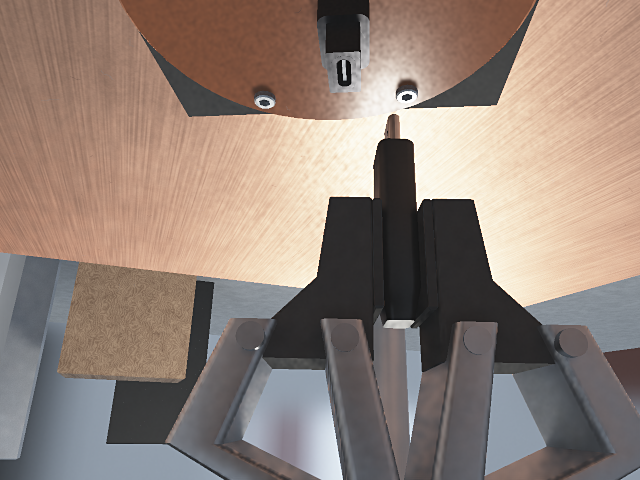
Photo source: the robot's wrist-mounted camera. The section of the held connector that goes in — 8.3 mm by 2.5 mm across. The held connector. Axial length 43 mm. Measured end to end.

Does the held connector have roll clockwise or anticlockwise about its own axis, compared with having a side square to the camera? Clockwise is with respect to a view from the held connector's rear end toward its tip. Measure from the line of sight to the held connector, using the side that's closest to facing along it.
clockwise

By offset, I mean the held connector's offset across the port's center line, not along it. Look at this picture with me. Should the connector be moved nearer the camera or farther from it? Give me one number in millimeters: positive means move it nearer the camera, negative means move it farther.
+3.1 mm

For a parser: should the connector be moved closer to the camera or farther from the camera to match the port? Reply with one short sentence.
It should be moved closer to the camera.

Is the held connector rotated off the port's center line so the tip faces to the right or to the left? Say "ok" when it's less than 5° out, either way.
ok

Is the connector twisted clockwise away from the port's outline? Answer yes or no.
Yes

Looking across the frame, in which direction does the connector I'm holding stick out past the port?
To the right.

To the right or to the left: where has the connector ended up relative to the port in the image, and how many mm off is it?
To the right, 10.1 mm
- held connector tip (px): (391, 124)
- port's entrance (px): (344, 73)
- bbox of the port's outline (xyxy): [336, 59, 351, 86]
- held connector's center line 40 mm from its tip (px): (397, 306)
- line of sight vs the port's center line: 50.6°
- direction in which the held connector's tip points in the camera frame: [0.02, -0.94, 0.34]
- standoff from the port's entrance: 11.6 mm
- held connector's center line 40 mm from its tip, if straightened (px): (397, 306)
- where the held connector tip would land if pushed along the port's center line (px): (390, 80)
